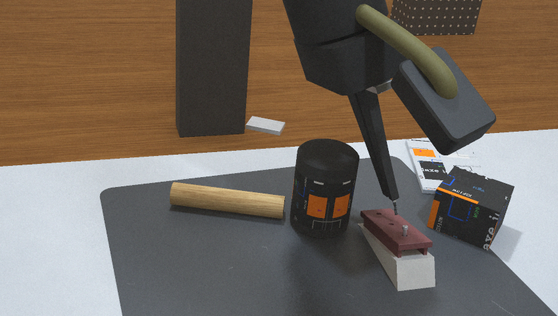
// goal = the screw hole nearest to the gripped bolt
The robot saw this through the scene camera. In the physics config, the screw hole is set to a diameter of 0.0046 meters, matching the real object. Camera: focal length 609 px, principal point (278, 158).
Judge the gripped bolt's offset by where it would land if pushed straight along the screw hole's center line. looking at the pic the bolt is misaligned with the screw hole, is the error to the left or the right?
to the right

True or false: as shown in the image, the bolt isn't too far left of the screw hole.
True

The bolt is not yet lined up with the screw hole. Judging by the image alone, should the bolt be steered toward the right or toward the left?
Toward the left

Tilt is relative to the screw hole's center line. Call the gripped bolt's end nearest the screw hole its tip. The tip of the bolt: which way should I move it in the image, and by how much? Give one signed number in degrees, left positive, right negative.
12°
